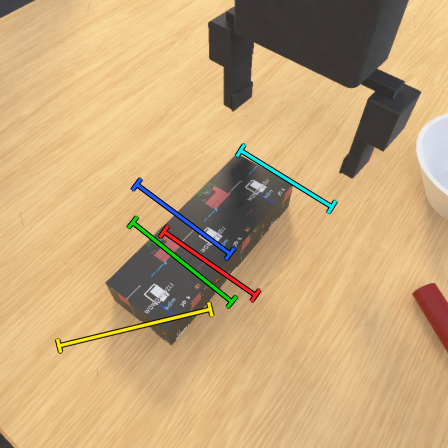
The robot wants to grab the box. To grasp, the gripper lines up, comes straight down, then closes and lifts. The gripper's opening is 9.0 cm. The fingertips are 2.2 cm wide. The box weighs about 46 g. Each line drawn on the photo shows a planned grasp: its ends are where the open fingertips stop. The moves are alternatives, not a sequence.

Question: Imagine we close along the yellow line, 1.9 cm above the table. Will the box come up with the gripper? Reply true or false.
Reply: false

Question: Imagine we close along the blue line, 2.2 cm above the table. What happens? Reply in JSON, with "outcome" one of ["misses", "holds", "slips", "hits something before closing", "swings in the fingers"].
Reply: {"outcome": "hits something before closing"}

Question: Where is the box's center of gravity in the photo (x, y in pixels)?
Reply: [207, 240]

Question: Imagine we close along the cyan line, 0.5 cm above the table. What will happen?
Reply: The fingers miss it, and close on air.
